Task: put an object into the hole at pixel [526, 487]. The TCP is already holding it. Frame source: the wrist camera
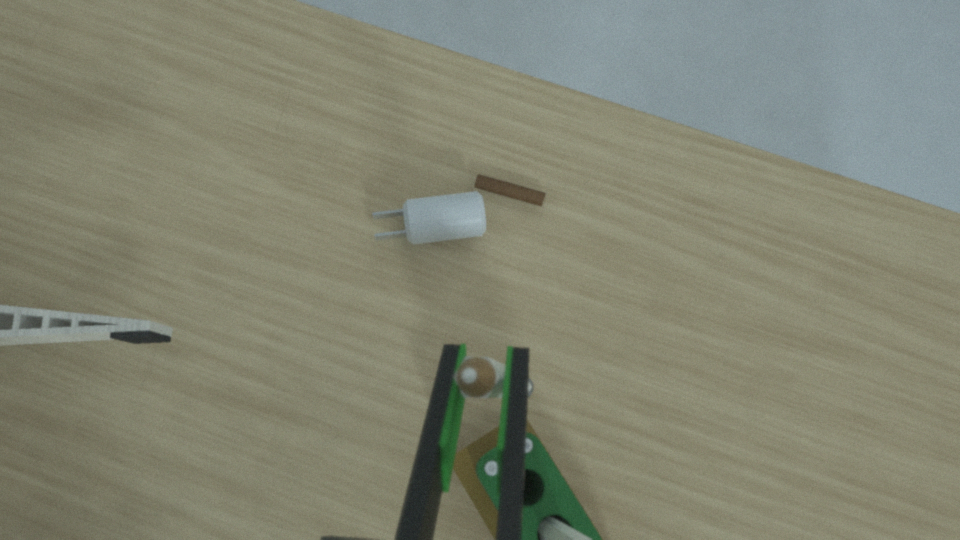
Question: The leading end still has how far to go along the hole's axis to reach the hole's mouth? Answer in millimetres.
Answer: Can't tell exactly when looking along the axis: probably 0 to 11 mm. A look from the side would help.
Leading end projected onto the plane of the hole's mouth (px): (521, 387)
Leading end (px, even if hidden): (521, 387)
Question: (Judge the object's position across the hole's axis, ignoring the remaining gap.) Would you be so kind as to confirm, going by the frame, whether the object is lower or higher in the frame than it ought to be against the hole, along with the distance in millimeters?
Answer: Higher, 35.6 mm
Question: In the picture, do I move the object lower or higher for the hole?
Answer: Move it lower in the picture.
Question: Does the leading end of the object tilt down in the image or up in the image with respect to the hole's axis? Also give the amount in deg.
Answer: 6° up
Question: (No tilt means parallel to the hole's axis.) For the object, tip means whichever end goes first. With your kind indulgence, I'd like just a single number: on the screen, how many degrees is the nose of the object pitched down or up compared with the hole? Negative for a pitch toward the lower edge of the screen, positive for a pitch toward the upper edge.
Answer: +6°
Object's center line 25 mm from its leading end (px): (515, 385)
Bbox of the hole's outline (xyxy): [508, 468, 544, 506]
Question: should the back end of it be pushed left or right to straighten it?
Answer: right
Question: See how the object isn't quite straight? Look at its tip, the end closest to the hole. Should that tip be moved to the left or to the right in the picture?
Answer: Left
